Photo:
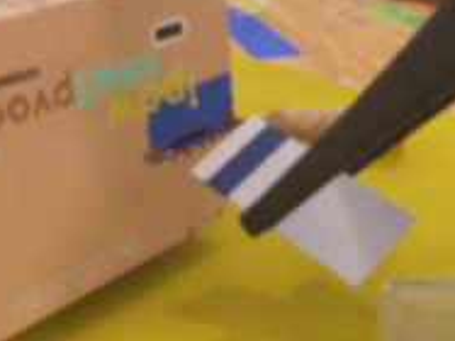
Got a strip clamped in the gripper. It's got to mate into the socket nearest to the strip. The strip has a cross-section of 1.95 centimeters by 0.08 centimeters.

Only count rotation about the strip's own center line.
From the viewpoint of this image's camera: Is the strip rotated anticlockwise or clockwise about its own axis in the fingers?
anticlockwise
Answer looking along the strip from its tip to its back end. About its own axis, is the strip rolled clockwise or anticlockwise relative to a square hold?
clockwise
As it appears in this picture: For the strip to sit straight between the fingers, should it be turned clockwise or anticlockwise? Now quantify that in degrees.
22° clockwise
